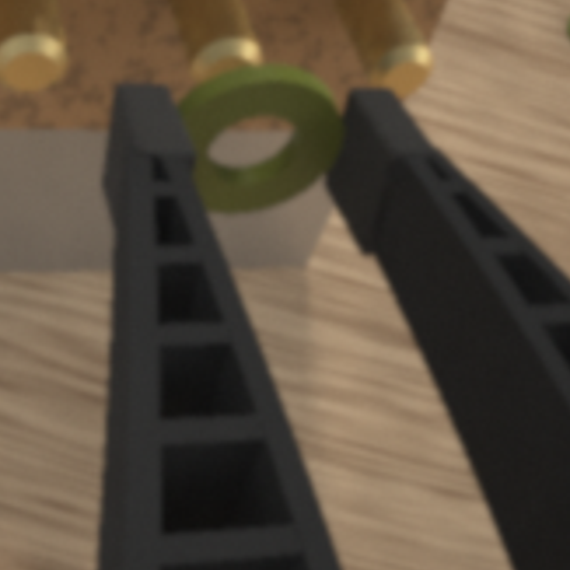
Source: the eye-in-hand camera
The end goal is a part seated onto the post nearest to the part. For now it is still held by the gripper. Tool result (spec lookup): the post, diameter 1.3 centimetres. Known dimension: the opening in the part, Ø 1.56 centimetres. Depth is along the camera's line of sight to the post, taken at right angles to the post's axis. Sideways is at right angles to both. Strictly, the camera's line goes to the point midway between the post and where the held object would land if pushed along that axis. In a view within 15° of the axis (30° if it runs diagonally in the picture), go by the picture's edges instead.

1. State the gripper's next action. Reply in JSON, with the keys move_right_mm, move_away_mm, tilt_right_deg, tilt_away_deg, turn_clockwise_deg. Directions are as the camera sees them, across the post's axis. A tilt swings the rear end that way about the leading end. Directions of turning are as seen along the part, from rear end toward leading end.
{"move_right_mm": 0.1, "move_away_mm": -0.2, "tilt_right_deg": 0, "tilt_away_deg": 1, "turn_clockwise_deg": 0}
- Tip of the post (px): (229, 74)
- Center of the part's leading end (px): (248, 133)
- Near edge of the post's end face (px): (223, 57)
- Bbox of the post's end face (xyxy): [204, 55, 254, 93]
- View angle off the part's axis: 48 degrees
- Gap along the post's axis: 13.9 mm
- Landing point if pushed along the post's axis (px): (229, 76)
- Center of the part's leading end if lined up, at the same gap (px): (248, 132)
